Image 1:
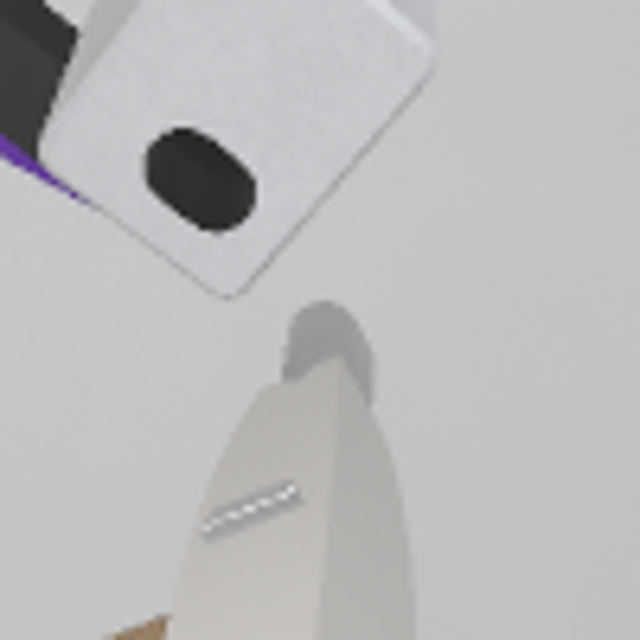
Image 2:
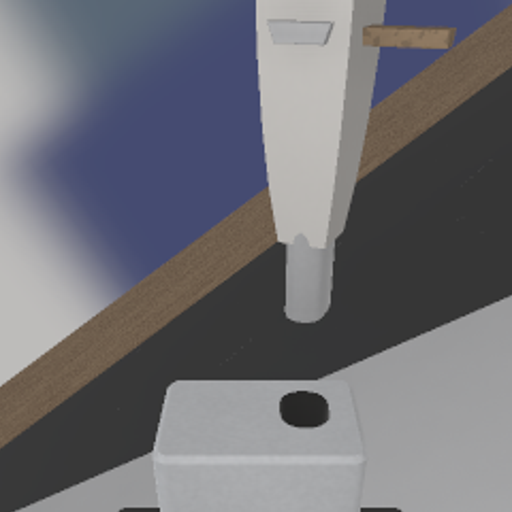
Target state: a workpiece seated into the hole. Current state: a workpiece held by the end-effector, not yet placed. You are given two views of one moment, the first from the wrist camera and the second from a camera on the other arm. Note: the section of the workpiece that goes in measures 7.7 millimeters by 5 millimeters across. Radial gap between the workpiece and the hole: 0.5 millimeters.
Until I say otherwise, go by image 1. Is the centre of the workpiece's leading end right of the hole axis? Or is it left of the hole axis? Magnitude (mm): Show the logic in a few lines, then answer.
Tip at (332, 346), hole at (200, 181)
Gap along the axis ≈ 7.0 mm
Pushed straight in, it lands at (336, 300)
Its miss has a component of 151.7 px right
Scale that way ≈ 13.71 px/mm
Offset = 151.7 / 13.71 = 11.1 mm
=> Right, 11.1 mm
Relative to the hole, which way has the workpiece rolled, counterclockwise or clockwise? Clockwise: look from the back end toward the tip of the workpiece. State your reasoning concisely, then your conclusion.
Across its tip, its midline runs from (301, 360) to (364, 332)
Matched to the hole, that would run from (310, 370) to (355, 322)
So it's rolled about 24° clockwise
=> Clockwise
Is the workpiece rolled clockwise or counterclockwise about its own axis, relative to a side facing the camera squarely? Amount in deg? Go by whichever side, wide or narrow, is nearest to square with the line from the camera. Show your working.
Across its tip, its midline runs from (301, 360) to (364, 332)
Square to the camera, that would run from (298, 342) to (367, 350)
So it's rolled about 33° counterclockwise
=> Counterclockwise, 33 degrees
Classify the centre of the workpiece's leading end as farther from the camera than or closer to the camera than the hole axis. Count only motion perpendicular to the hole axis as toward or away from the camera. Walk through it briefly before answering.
Image 1: tip at (332, 346), hole at (200, 181)
Image 2: tip at (307, 310), hole at (304, 408)
Let g be the gap along the axis, d the offset away from image 1's camera, and s the offset to the right in image 1
s ≈ 11.1 mm
In image 1 it looks 8.8 mm out along the axis: 0.42 g + 0.9 d - 0.09 s = 8.8
In image 2 it looks 13.0 mm out along the axis: 0.85 g + 0.3 d + 0.43 s = 13.0
Solving: g = 7.0 mm, d = 7.6 mm
=> Farther
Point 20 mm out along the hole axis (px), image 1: (171, 315)
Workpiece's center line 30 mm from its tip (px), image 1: (303, 586)
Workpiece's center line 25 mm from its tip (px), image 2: (319, 90)
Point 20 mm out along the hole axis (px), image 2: (313, 243)
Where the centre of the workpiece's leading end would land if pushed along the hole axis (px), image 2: (305, 358)
